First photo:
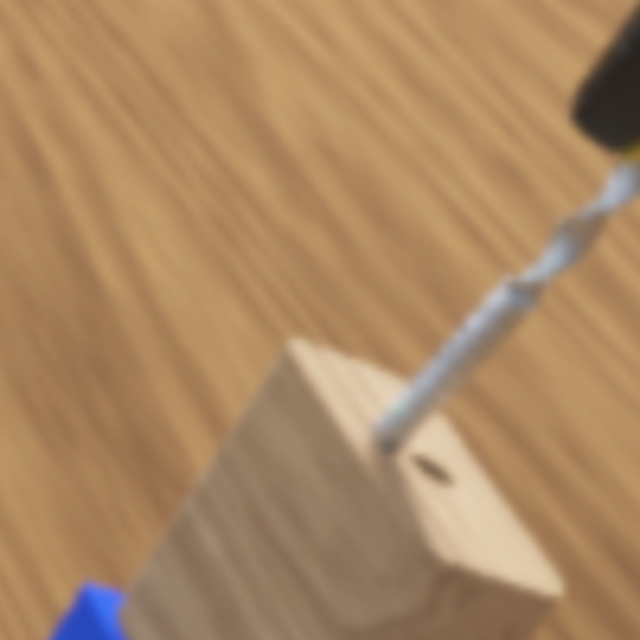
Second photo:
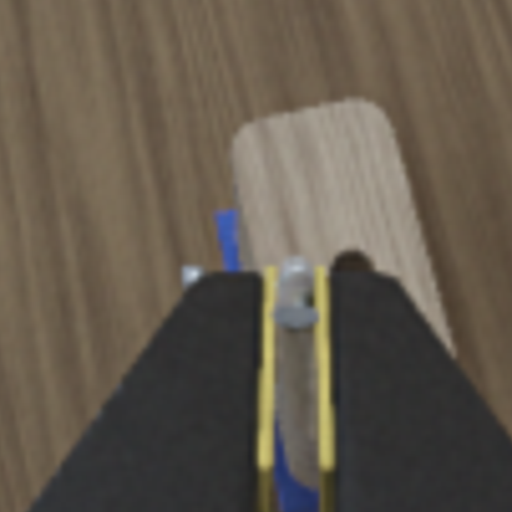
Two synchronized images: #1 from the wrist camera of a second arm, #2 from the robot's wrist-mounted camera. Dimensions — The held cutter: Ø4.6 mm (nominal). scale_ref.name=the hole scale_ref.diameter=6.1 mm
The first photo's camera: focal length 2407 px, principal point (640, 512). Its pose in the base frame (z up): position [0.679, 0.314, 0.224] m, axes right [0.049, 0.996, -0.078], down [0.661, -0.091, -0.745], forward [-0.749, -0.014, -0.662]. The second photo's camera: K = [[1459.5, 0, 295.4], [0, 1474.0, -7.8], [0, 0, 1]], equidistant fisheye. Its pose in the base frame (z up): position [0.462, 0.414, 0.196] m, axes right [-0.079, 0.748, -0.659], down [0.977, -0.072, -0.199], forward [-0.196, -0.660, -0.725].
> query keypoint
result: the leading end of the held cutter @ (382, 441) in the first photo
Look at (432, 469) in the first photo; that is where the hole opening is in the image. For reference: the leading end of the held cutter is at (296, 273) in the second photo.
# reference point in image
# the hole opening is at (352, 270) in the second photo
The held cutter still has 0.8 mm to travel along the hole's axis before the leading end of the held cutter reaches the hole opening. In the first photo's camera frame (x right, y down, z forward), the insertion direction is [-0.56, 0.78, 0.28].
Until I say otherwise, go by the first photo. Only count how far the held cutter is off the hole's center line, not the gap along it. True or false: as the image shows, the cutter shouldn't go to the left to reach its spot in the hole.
True
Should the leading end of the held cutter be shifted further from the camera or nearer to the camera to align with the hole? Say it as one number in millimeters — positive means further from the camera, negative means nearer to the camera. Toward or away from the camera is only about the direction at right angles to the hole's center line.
3.9
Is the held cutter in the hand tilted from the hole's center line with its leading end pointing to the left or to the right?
Left
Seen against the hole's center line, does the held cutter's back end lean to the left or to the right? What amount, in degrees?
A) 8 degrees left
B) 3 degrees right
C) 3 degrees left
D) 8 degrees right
D
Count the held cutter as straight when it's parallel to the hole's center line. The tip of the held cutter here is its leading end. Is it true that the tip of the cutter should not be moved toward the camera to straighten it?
No
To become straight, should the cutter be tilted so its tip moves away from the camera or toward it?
It should be tilted so its tip moves toward the camera.
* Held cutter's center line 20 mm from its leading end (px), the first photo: (480, 337)
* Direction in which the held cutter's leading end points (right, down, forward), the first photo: [-0.61, 0.57, 0.56]
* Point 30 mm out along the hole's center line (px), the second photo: (365, 196)
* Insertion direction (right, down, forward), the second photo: [-0.02, 0.46, 0.89]
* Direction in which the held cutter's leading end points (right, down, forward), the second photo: [0.00, 0.13, 0.99]
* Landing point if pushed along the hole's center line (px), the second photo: (295, 274)
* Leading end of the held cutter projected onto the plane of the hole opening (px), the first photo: (379, 446)
